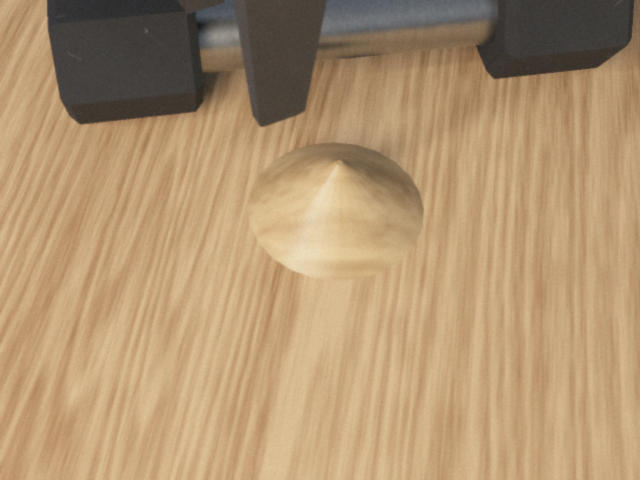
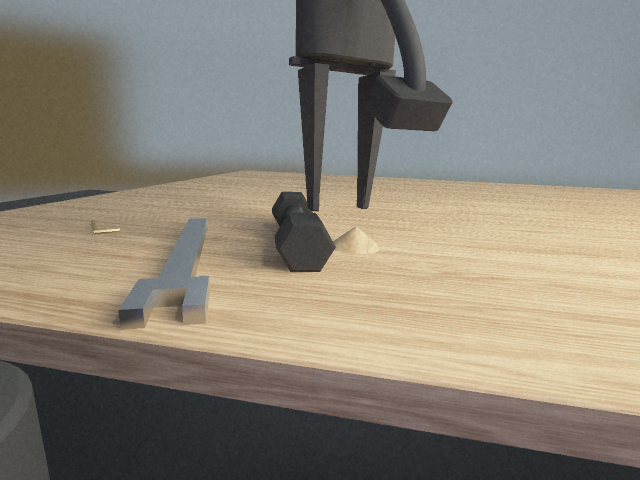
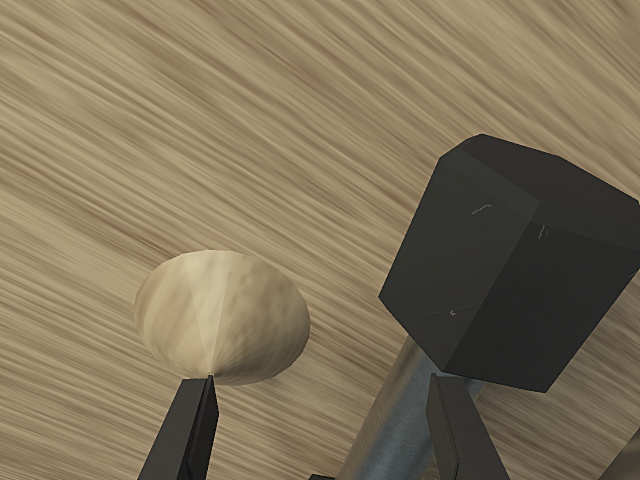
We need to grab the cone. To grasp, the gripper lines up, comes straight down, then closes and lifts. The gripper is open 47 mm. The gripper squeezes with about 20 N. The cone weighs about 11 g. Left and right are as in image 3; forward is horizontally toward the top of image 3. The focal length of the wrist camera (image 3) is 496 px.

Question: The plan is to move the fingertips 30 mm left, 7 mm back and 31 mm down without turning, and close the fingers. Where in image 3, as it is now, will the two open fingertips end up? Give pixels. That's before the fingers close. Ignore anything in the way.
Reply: (131, 325) and (297, 324)

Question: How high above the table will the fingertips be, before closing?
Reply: 14 mm

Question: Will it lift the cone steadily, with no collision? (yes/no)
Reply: no
